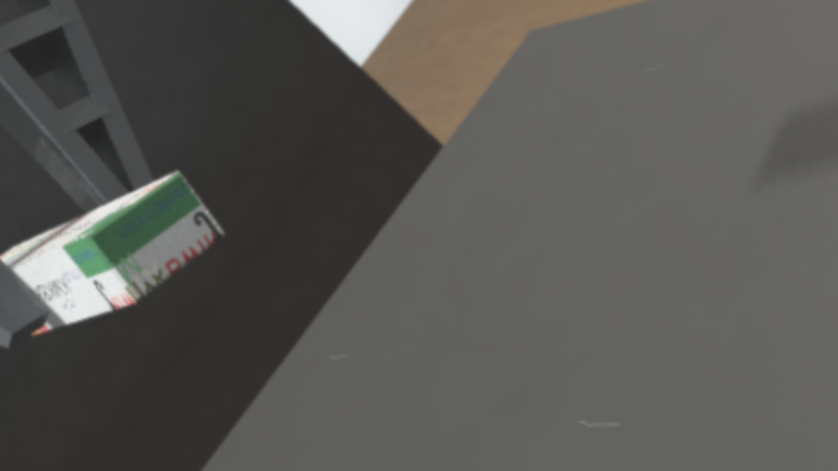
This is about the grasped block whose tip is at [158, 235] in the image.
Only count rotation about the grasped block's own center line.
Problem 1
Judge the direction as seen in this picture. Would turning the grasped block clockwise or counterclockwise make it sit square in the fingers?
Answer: clockwise
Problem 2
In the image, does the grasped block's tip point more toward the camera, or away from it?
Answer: toward
